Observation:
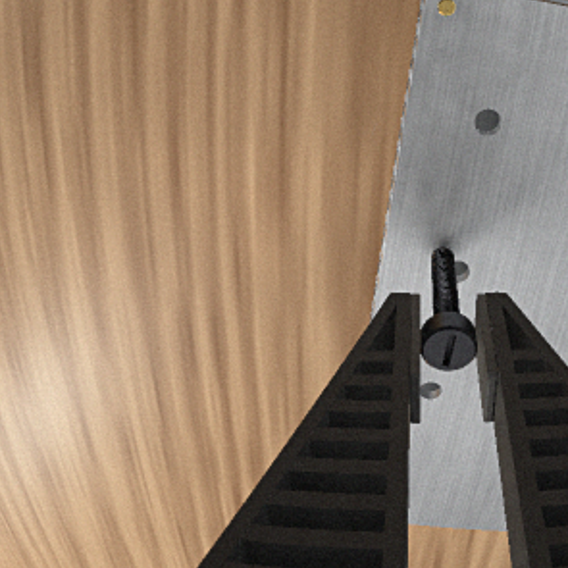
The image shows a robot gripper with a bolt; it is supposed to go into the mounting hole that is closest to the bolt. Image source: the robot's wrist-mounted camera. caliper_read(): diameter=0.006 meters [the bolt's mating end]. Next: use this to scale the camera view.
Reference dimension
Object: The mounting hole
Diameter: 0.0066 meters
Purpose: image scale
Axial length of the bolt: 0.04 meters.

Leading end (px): (442, 257)
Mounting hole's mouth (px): (457, 271)
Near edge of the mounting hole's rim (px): (456, 260)
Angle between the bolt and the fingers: 2°
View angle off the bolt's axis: 28°
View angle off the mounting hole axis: 29°
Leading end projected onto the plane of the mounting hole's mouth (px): (442, 255)
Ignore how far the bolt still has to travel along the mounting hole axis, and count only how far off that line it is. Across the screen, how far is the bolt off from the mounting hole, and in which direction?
3 mm to the left
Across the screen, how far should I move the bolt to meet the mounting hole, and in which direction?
3 mm to the right
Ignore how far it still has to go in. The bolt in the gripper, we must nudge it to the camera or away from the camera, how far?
Away from the camera, 5 mm.
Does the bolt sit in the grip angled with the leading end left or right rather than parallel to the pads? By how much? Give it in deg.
0°
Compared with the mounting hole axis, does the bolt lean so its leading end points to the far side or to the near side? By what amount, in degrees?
0°
